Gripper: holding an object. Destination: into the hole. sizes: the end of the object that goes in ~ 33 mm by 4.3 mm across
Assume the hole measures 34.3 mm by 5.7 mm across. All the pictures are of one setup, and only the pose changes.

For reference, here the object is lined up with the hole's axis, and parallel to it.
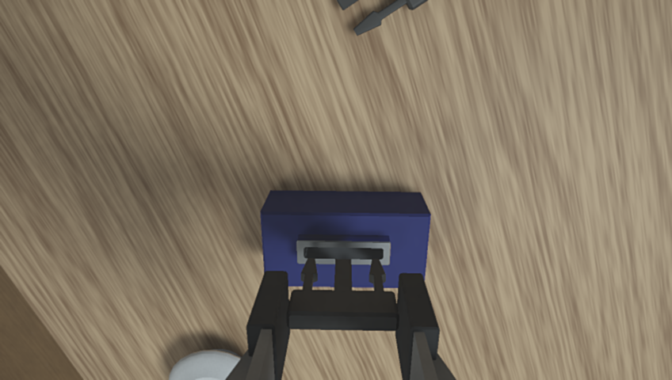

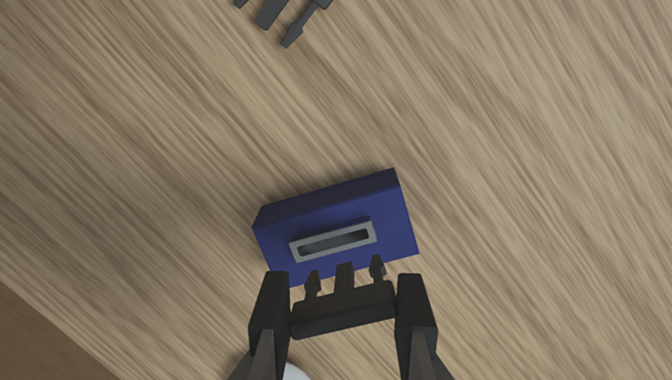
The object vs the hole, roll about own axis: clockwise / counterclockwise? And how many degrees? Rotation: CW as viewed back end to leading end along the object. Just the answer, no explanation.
clockwise, 1 degree

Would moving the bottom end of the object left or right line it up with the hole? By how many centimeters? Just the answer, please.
left, 0.6 cm

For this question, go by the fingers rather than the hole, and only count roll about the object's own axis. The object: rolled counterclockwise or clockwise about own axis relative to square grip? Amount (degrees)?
counterclockwise, 17 degrees
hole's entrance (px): (332, 242)

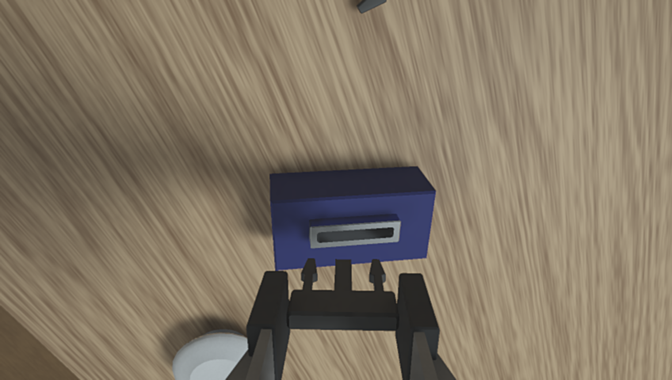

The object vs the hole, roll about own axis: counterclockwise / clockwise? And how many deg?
0 degrees

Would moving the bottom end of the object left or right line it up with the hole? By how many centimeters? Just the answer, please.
right, 0.9 cm

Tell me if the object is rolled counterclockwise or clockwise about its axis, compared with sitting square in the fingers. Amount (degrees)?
0 degrees
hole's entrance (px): (355, 235)

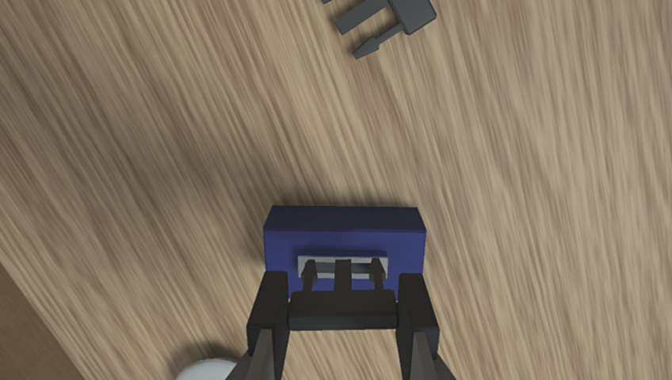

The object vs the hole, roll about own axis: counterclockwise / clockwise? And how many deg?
counterclockwise, 3 degrees

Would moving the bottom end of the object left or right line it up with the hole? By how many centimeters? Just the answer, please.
0.0 cm

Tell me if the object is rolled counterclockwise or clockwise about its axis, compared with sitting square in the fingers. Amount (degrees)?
counterclockwise, 3 degrees
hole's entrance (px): (342, 268)

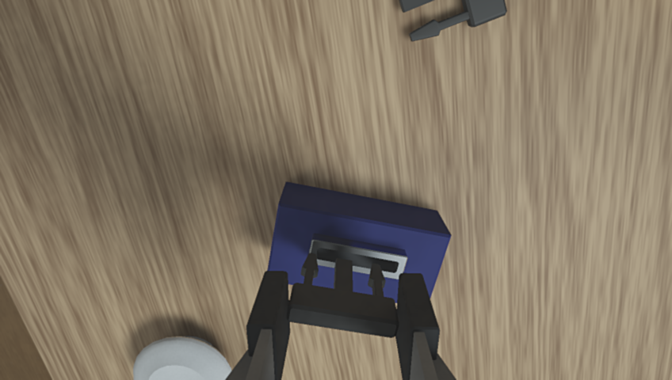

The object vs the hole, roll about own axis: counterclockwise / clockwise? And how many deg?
counterclockwise, 2 degrees

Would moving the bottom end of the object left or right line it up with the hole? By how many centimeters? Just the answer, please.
right, 0.6 cm

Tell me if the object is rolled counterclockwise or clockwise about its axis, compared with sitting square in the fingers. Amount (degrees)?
clockwise, 10 degrees
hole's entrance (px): (357, 260)
